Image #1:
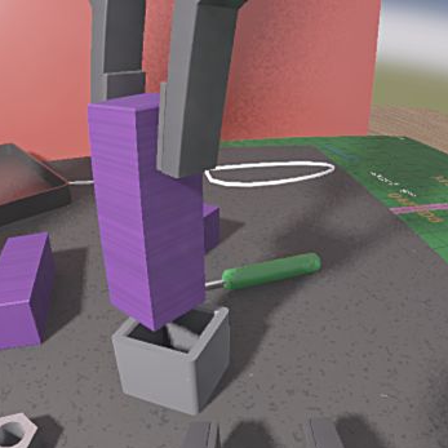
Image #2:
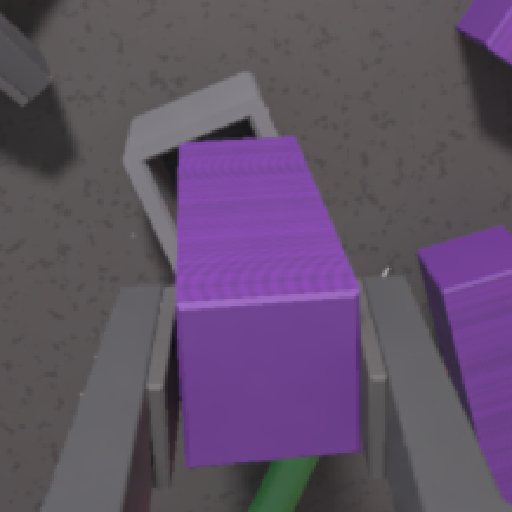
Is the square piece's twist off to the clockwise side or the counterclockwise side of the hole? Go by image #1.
clockwise
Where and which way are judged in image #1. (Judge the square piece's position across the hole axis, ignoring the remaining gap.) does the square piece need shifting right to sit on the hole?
yes
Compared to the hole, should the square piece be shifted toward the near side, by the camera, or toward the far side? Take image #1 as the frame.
Toward the near side, 2.1 mm.
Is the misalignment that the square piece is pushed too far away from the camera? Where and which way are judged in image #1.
Yes
